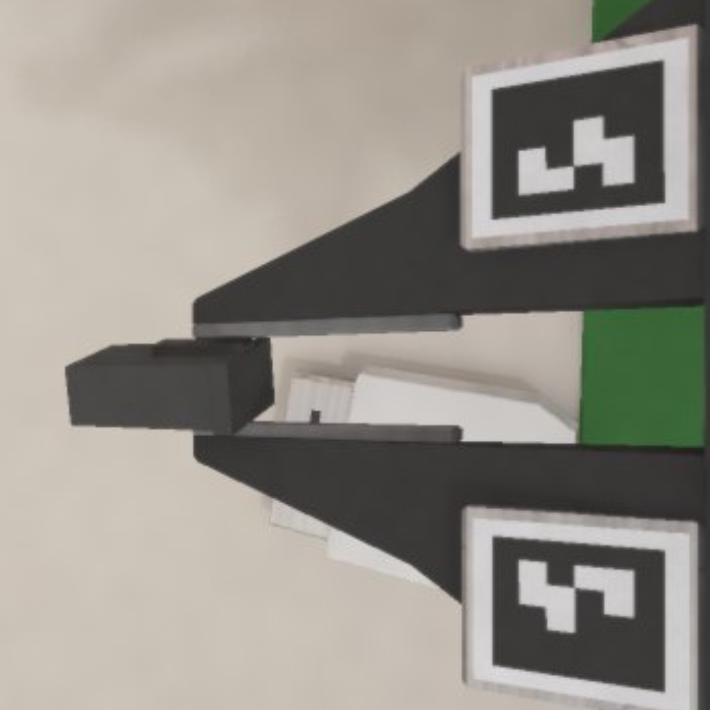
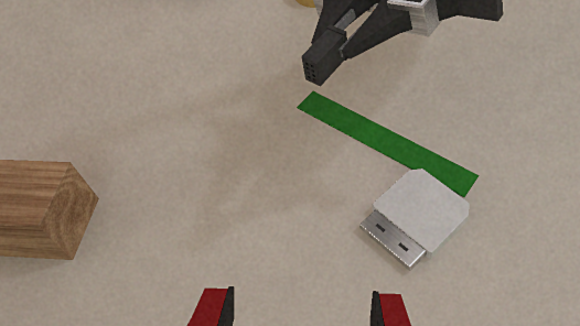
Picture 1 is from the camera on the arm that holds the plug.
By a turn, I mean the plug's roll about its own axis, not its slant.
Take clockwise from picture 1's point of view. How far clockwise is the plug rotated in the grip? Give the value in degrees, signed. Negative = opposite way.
-13

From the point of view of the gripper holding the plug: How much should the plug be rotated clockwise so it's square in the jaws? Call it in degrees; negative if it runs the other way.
13

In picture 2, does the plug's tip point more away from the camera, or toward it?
toward

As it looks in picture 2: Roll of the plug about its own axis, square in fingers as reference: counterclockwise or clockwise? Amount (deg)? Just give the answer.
clockwise, 13°
